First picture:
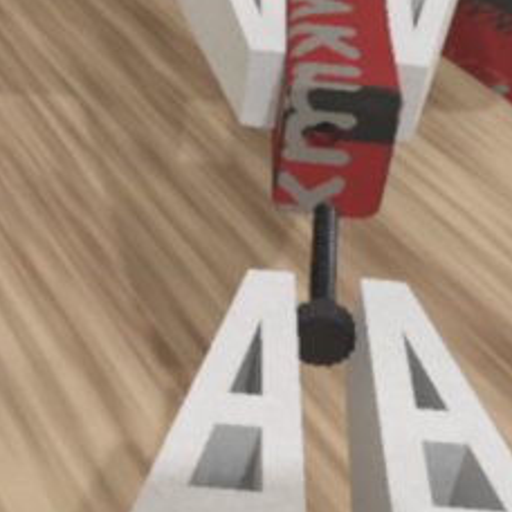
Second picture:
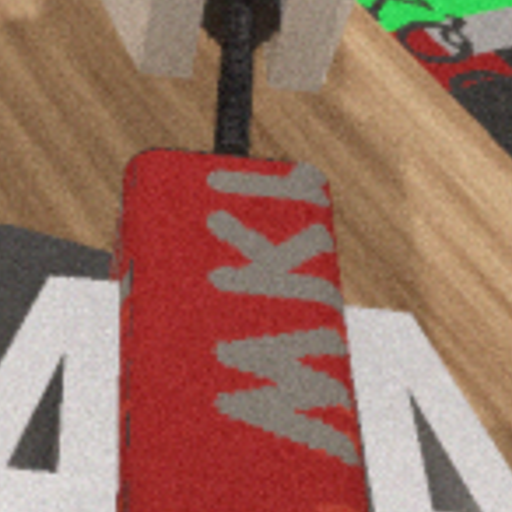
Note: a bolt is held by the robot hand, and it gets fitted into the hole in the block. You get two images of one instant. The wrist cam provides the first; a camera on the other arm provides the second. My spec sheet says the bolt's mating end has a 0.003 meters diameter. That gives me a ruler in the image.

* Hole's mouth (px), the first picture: (325, 134)
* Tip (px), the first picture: (325, 210)
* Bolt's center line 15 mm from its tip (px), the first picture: (322, 297)
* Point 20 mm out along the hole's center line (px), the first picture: (332, 239)
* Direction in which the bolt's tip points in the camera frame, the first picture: [0.11, -0.52, 0.85]
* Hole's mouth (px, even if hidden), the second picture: (240, 233)
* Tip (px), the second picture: (231, 156)
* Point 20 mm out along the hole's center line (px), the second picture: (231, 69)
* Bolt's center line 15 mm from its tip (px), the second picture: (238, 44)
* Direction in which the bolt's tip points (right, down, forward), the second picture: [-0.13, 0.55, -0.82]
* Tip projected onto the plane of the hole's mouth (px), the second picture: (236, 259)
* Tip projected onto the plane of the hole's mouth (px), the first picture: (321, 150)
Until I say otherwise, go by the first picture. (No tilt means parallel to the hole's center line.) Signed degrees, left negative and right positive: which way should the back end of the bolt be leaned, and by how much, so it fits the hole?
+4°
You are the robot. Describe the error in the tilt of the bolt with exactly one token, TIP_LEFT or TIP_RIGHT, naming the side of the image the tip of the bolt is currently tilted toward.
TIP_RIGHT
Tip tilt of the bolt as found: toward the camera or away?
As found, the tip is tilted 2° away from the camera.
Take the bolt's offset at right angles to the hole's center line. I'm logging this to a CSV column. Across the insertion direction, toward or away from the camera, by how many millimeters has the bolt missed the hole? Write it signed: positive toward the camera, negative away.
-2.5
